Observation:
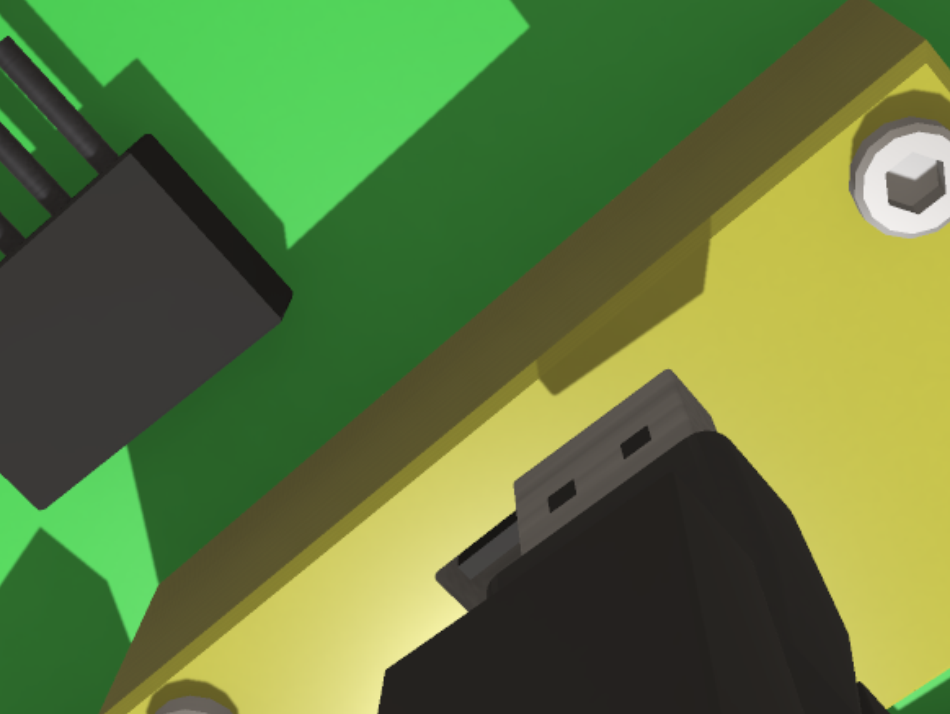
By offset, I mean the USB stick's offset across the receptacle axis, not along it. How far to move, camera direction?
10.3 mm away from the camera.
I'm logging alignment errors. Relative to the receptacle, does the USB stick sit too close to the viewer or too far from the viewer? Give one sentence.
It sits too close to the viewer.
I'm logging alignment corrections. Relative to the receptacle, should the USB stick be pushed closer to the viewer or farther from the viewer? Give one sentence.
It should be pushed farther from the viewer.
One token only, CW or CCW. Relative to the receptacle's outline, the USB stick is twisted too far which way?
CW
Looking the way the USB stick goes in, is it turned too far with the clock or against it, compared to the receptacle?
With it
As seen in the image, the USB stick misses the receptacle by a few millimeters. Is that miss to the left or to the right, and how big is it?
To the right, 5.8 mm
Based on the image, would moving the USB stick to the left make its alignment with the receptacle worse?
No
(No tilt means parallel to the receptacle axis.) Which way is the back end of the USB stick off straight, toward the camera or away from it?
Away from the camera, by 2°.
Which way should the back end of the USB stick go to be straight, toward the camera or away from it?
Toward the camera, by 2°.
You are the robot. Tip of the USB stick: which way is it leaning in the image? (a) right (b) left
b
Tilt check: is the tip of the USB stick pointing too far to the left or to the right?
left
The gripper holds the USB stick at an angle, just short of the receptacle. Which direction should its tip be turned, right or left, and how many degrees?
Right, 4 degrees
